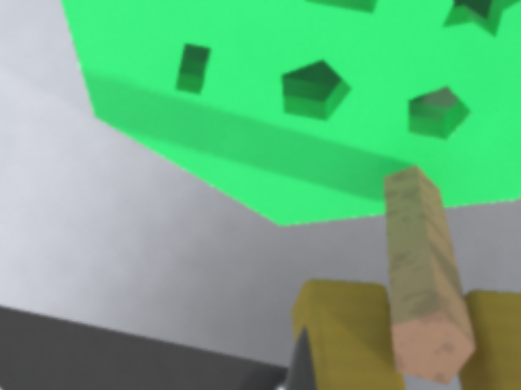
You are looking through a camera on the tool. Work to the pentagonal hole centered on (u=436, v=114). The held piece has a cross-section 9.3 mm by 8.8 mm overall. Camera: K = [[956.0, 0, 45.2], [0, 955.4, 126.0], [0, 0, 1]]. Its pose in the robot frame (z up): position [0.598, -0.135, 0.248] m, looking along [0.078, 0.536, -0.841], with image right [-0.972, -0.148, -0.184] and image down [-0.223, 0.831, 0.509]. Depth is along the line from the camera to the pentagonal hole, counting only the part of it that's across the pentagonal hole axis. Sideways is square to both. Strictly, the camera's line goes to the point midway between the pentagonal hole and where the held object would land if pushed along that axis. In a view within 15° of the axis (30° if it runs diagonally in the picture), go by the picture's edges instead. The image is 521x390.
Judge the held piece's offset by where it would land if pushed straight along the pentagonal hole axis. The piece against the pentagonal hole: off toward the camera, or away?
away
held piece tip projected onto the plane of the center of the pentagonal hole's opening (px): (408, 186)
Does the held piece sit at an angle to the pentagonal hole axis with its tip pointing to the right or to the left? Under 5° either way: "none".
none
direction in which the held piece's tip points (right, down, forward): [0.31, -0.25, 0.92]
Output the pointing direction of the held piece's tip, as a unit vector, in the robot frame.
[-0.17, 0.24, -0.96]
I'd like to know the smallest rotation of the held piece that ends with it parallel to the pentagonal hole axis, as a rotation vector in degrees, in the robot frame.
[-14, -10, 0]
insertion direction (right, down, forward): [0.18, -0.51, 0.84]
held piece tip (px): (409, 191)
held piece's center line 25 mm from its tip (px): (416, 243)
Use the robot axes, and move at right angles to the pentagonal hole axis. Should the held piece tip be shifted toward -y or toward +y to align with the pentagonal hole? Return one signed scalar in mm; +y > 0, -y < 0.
-14.7
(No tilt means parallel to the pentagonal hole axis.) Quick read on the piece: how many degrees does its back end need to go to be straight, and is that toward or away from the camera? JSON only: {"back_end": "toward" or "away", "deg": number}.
{"back_end": "away", "deg": 17.2}
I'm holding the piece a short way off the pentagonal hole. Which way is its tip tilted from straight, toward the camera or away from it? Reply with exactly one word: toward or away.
away
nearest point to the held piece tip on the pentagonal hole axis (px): (437, 119)
